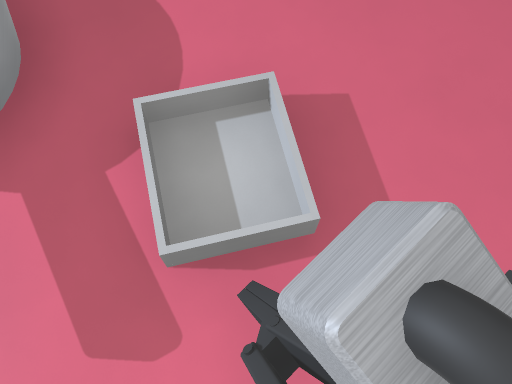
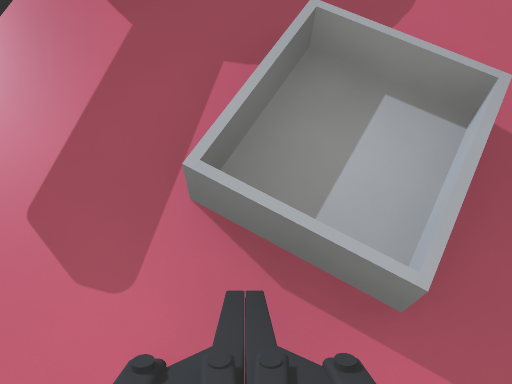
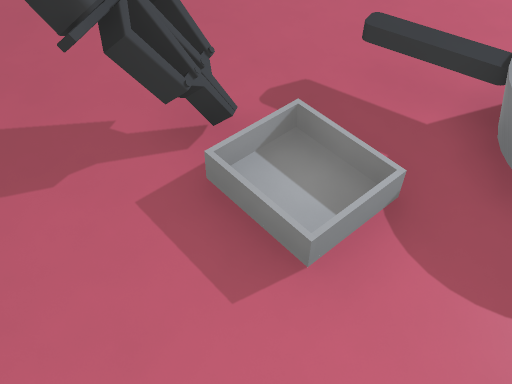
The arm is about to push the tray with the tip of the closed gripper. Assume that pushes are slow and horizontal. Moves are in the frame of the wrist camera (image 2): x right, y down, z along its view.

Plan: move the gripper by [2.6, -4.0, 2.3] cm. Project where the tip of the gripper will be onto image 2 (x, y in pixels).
[322, 185]

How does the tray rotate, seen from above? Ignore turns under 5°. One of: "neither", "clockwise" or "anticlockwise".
neither

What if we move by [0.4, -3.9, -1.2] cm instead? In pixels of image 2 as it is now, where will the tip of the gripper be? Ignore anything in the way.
[258, 189]
